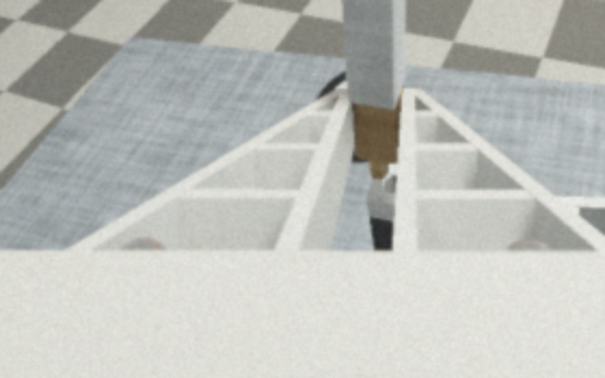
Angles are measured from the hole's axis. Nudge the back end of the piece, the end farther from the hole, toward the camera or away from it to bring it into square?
Toward the camera
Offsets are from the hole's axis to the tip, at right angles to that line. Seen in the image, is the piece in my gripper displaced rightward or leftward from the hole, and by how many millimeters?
Leftward, 2.9 mm
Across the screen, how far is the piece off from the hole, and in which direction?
2.9 mm to the left
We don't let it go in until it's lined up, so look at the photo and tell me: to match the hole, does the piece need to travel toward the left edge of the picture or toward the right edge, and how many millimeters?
Toward the right edge, 2.9 mm
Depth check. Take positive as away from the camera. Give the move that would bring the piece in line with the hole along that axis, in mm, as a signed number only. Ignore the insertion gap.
+1.0
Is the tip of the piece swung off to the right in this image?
No.
